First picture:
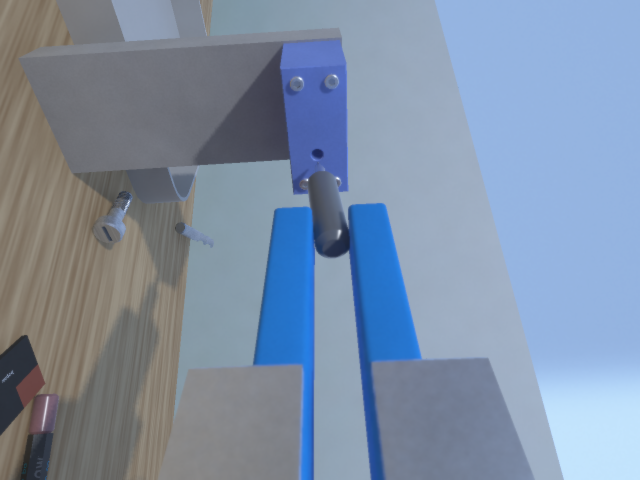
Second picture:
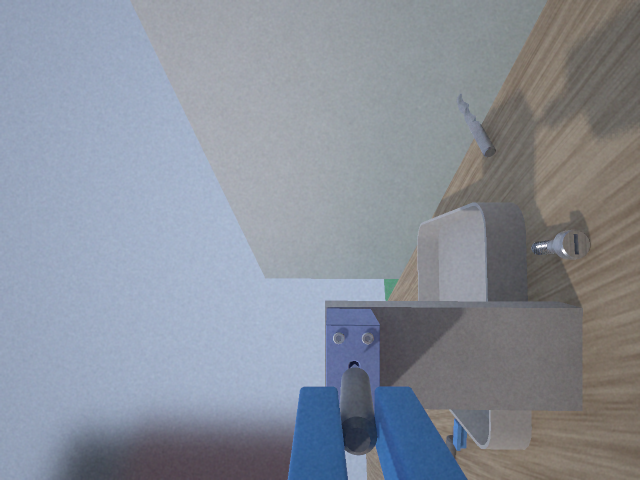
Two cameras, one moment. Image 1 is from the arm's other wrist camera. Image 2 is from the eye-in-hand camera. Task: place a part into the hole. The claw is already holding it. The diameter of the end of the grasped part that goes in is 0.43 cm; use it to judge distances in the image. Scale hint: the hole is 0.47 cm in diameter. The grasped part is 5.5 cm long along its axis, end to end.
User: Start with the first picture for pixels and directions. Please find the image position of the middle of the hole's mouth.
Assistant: [317, 154]

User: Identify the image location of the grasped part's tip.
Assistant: [317, 162]

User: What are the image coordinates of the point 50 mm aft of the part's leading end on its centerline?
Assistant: [332, 237]

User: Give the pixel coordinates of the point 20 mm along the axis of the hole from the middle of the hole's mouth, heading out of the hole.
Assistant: [318, 179]

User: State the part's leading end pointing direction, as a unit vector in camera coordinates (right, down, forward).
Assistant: [-0.09, -0.60, 0.80]

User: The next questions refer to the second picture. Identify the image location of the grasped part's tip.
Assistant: [354, 364]

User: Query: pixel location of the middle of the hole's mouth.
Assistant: [354, 366]

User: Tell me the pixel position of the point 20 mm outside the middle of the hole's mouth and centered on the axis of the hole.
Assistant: [358, 385]

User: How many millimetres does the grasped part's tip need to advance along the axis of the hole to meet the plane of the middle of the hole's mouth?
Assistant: 3 mm

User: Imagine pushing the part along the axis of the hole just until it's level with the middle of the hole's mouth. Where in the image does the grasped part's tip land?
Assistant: [354, 362]

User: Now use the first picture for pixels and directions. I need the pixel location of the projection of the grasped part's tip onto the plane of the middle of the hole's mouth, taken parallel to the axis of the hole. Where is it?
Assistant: [317, 159]

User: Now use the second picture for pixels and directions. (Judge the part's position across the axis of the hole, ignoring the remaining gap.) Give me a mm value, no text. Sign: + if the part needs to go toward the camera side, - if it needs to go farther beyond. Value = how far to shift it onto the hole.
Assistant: -2

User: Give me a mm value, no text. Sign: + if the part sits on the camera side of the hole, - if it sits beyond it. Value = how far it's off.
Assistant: 2

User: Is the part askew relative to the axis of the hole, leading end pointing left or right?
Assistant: Right

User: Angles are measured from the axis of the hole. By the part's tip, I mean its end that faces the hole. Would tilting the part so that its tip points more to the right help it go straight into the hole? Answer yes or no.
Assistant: no
